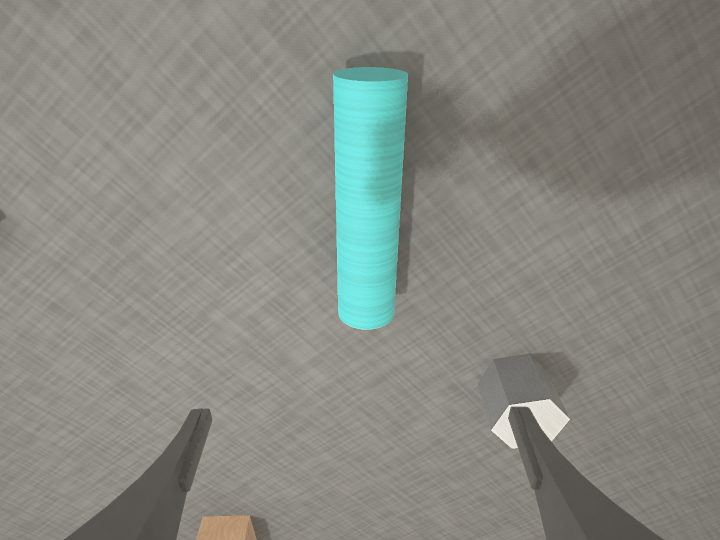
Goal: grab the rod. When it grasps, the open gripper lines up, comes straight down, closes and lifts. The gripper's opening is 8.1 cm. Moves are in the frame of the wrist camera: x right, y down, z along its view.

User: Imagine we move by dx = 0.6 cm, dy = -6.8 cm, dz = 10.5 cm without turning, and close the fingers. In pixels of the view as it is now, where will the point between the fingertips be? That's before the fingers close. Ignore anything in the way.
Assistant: (372, 210)

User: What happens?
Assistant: It's held firmly, and lifts cleanly.
